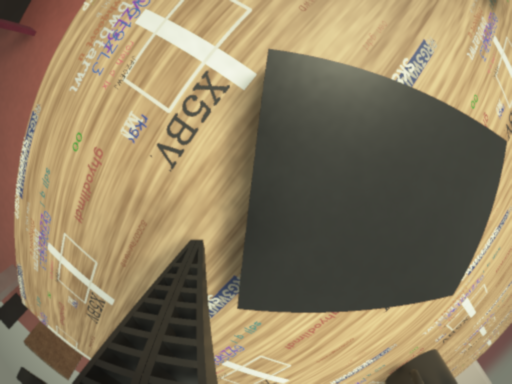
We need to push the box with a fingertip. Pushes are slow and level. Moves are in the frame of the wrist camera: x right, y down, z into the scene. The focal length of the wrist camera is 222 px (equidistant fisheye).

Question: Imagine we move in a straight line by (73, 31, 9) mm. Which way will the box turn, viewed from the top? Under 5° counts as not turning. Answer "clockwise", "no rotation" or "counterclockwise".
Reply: counterclockwise
